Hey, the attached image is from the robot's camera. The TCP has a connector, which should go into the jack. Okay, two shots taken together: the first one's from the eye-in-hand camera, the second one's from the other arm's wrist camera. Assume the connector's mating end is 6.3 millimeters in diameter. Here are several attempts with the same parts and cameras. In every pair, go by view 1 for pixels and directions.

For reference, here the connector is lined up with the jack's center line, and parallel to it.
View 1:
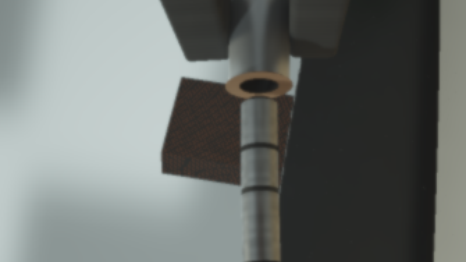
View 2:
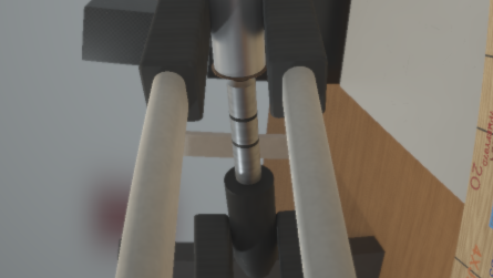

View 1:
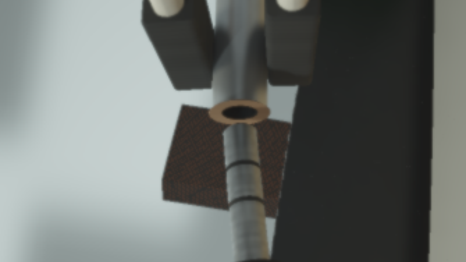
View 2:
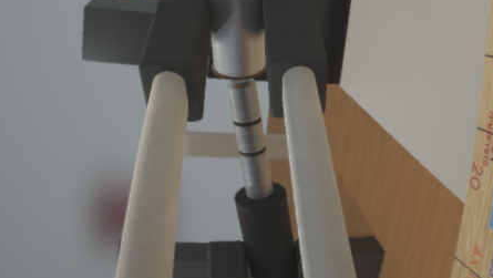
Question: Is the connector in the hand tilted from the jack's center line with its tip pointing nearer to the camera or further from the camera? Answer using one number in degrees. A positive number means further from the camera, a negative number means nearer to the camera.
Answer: 12

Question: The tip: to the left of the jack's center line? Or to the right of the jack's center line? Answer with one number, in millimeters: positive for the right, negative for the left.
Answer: 0.0

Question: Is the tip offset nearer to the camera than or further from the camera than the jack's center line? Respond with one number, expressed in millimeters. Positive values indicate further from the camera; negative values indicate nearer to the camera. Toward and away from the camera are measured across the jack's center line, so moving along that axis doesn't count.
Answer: 0.0

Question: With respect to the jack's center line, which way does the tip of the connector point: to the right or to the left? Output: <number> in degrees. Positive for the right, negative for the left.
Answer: -4
